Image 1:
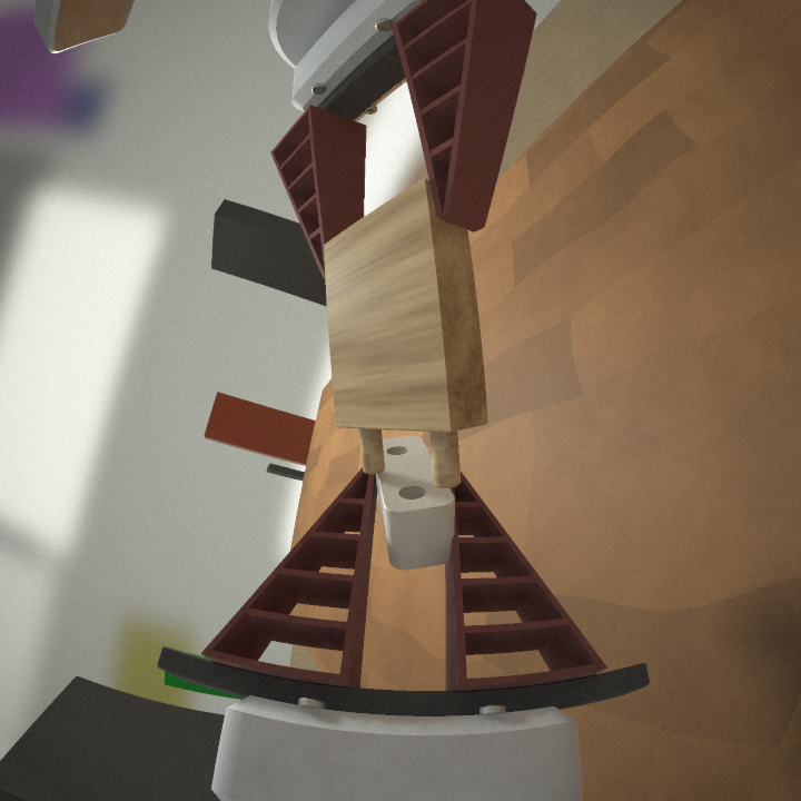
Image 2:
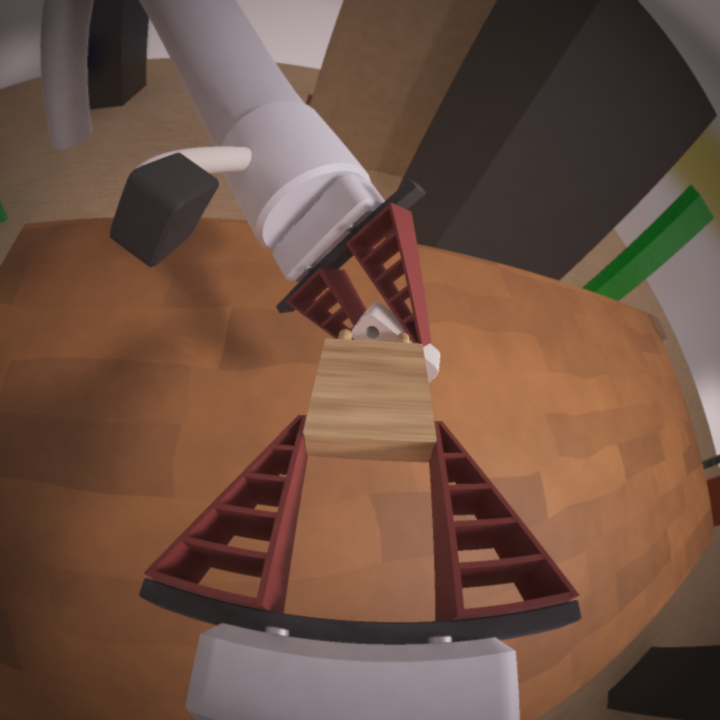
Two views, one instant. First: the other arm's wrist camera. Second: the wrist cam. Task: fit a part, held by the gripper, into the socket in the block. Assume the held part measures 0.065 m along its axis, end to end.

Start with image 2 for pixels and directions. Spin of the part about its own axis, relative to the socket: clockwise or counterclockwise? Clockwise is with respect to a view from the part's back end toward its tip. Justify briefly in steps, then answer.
Across its tip, its midline runs from [339, 333] to [408, 337]
Matched to the socket, that would run from [345, 317] to [401, 352]
So it's rolled about 33° counterclockwise
=> counterclockwise

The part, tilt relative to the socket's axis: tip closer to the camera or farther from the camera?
closer

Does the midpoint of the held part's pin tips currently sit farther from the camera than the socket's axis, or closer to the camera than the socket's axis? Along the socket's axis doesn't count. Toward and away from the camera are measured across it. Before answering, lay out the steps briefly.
Image 2: tip at [374, 335], socket at [393, 349]
Image 1: tip at [406, 478], socket at [403, 469]
Let g be the gap along the axis, d the offset away from image 2's camera, and s the offset to the right in image 2
s ≈ -11.2 mm
In image 2 it looks -2.9 mm out along the axis: 0.47 g + 0.88 d + 0.06 s = -2.9
In image 1 it looks -2.3 mm out along the axis: 0.9 g + 0.18 d + 0.41 s = -2.3
Solving: g = 3.4 mm, d = -4.4 mm
=> closer

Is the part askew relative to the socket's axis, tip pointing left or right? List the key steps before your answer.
Tip at [374, 335]
50 mm back along its center line: [370, 415]
If it were straight, that would be at [342, 395]
The difference has a component of 34.1 px right
At about 2.9 px/mm, that's 34.1 / 2.9 = 11.8 mm
Its back end leans asin(11.8 / 50) = 14° that way, so its tip points left
=> left

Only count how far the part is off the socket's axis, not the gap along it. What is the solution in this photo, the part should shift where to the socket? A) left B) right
B

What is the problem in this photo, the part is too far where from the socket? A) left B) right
A
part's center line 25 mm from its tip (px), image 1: [398, 375]
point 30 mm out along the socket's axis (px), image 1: [397, 361]
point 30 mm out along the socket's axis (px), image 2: [381, 382]
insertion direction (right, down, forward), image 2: [0.25, -0.47, 0.85]
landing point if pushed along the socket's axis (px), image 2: [375, 332]
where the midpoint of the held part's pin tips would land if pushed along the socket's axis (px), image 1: [407, 490]

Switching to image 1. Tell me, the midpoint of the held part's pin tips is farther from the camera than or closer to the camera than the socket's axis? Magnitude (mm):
12.0 mm closer

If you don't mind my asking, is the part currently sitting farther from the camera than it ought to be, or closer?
closer

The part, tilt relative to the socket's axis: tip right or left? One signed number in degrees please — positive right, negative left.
+1
